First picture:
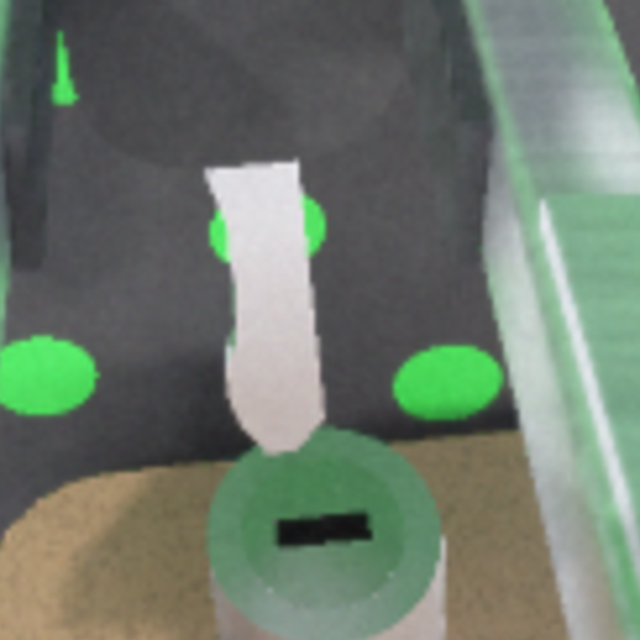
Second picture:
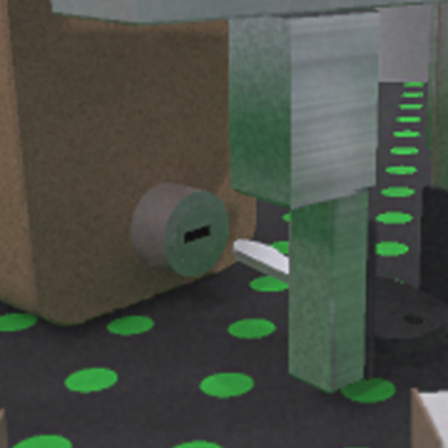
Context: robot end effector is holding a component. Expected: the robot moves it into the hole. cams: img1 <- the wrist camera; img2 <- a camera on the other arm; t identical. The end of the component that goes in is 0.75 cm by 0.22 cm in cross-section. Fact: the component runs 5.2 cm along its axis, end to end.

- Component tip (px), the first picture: x=280, y=441
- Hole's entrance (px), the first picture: x=322, y=530
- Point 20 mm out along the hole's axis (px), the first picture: x=309, y=362
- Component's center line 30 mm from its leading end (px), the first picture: x=243, y=125
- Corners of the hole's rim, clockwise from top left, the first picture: x=273, y=520, x=367, y=510, x=372, y=539, x=277, y=549
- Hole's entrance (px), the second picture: x=197, y=233
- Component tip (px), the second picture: x=236, y=245
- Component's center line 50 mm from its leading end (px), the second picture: x=425, y=333
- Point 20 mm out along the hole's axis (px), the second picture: x=262, y=252
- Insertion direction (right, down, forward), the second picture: [-0.73, -0.15, 0.67]
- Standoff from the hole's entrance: 9.5 mm
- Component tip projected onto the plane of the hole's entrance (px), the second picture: x=207, y=236
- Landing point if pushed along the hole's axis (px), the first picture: x=287, y=517
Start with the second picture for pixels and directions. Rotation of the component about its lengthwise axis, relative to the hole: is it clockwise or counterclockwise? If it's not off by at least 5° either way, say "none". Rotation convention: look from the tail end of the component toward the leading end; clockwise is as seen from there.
none
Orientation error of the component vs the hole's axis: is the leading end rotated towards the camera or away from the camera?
Towards
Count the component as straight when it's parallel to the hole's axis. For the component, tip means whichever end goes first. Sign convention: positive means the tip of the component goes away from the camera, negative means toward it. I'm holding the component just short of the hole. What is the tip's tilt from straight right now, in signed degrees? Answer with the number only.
-4
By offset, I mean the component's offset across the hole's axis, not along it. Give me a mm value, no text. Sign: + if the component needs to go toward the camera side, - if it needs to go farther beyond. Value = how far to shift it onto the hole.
3.1
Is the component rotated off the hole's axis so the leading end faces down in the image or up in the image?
Up
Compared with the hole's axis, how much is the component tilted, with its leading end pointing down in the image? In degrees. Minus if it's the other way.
-7
